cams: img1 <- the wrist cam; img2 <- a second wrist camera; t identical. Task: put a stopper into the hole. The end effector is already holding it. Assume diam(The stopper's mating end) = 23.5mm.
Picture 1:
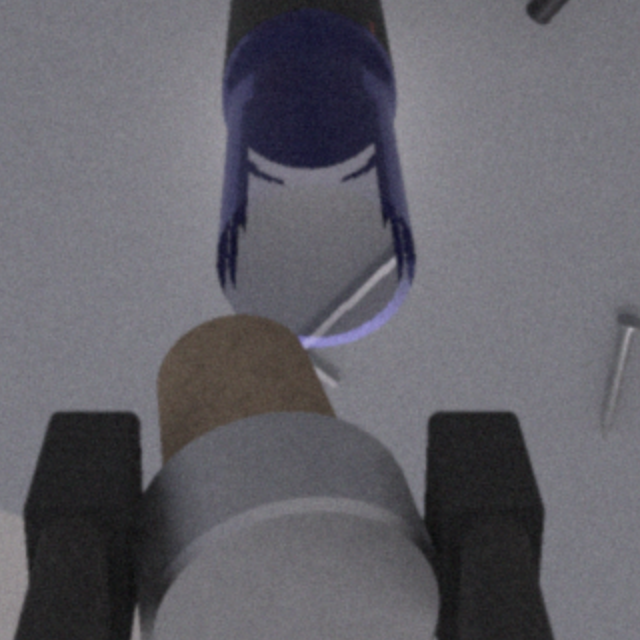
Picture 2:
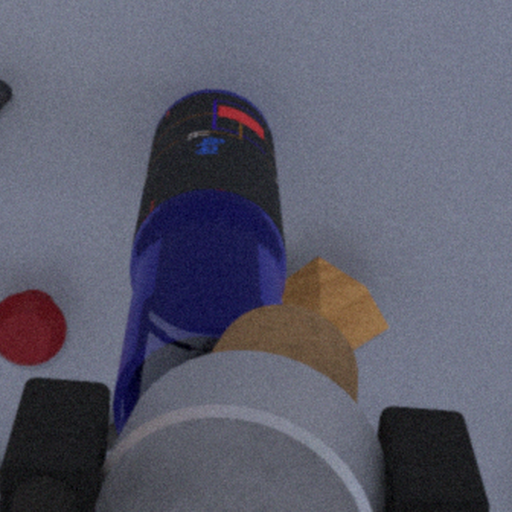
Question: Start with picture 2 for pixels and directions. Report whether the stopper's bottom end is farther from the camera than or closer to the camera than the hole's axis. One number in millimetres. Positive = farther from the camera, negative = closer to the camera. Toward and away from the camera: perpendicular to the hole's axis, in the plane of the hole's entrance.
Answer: -10.9
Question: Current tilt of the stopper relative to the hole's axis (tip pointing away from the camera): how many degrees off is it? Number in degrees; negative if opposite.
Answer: 2
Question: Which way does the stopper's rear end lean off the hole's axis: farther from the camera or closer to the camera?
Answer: closer
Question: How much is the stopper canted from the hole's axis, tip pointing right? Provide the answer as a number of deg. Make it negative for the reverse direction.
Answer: 10
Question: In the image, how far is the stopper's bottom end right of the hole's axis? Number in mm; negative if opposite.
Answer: 12.4
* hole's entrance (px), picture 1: [316, 263]
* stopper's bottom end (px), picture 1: [234, 380]
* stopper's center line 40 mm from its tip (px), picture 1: [289, 593]
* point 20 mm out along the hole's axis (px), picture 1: [319, 344]
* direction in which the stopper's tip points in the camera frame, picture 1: [-0.18, -0.43, 0.88]
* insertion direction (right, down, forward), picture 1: [0.00, -0.43, 0.90]
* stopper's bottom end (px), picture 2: [285, 372]
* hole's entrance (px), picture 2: [202, 408]
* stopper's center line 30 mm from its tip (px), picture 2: [251, 477]
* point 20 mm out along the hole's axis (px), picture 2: [199, 478]
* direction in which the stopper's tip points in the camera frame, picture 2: [0.17, -0.26, 0.95]
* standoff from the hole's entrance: 10.1 mm
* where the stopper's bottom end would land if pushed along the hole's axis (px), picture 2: [282, 342]
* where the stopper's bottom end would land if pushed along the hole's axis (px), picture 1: [236, 338]
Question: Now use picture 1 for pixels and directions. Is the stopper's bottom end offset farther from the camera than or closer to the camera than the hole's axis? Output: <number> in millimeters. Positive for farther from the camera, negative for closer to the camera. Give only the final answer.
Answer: 12.3
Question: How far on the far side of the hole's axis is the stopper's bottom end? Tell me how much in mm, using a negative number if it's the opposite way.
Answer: 12.3
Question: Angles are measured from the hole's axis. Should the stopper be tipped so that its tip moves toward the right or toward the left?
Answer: Its tip should move toward the right.
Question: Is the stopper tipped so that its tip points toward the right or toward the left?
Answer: Its tip points toward the left.
